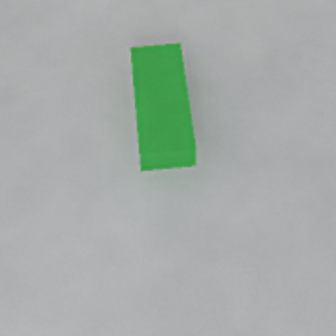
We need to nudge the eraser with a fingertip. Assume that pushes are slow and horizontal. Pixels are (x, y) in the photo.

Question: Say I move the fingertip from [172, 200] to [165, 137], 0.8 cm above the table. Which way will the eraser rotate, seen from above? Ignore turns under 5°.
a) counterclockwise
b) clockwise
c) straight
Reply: c
